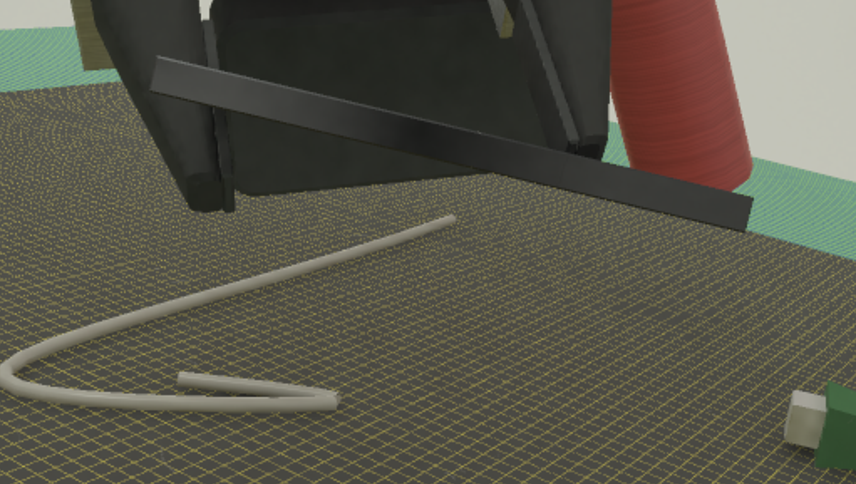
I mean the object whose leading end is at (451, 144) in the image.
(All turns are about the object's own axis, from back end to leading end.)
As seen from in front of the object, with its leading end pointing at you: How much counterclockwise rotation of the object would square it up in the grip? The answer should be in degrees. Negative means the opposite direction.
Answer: 18.7

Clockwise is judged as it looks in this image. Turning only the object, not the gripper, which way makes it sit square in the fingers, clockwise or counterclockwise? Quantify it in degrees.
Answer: 18.7 degrees counterclockwise

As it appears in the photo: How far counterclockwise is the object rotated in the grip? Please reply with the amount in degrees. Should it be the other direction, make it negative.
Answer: -18.7

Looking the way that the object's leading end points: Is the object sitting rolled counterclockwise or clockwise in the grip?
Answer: counterclockwise
